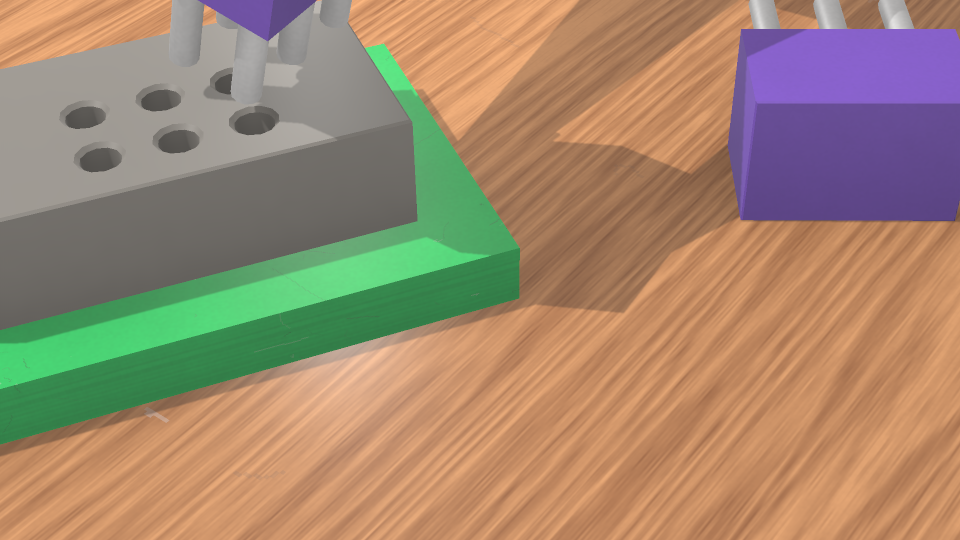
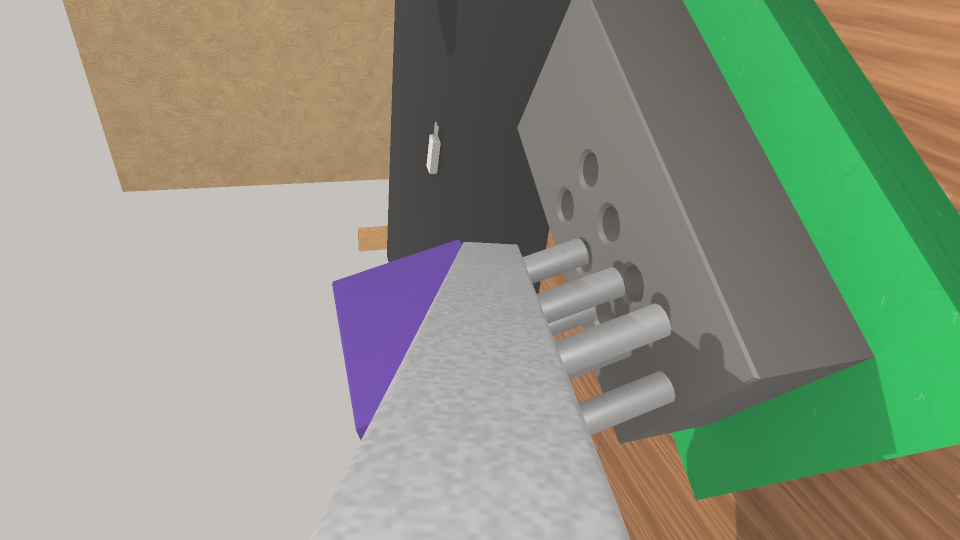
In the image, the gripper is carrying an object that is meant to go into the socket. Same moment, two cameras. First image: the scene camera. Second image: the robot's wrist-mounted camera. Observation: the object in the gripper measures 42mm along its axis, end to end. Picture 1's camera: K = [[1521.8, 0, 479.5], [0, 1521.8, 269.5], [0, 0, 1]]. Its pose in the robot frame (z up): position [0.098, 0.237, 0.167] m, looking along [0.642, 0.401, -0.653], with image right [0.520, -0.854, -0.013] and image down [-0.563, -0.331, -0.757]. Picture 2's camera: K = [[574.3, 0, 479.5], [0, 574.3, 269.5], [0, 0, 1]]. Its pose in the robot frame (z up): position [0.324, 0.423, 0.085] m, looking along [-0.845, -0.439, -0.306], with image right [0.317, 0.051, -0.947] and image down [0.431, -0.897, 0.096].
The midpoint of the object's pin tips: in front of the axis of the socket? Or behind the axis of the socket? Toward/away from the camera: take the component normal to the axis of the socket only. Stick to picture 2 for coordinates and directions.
In front
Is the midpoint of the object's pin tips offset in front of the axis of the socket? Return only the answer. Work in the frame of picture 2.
Yes
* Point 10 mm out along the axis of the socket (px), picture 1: (159, 62)
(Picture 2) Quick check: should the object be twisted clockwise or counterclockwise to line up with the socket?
clockwise
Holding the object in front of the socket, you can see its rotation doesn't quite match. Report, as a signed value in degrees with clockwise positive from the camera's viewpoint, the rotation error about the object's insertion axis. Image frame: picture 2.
-38 degrees
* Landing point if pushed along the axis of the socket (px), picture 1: (264, 64)
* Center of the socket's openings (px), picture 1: (169, 117)
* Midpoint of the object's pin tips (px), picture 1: (260, 37)
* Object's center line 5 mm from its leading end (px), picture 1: (263, 13)
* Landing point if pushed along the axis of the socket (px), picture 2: (649, 309)
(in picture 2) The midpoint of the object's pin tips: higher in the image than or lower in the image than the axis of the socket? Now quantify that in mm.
Lower, 12.8 mm
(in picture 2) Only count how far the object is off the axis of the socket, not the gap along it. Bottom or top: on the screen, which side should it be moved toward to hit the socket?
top
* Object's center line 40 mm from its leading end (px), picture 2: (379, 403)
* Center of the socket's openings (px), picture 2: (594, 241)
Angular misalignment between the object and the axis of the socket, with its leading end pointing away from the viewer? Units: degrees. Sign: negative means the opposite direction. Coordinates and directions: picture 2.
-9
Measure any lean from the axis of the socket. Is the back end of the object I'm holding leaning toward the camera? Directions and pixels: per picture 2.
No.
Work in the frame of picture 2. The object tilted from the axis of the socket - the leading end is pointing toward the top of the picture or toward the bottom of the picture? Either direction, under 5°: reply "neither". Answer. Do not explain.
Up
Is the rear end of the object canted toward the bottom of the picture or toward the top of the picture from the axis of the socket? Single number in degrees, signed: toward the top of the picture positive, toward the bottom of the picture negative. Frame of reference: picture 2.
-13
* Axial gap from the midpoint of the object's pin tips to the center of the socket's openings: 5.3 mm
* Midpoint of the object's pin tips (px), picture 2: (620, 313)
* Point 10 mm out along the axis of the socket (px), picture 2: (545, 245)
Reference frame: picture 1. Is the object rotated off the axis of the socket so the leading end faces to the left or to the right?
Left
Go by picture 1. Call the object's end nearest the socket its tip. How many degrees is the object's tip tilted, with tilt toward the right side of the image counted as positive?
-10°
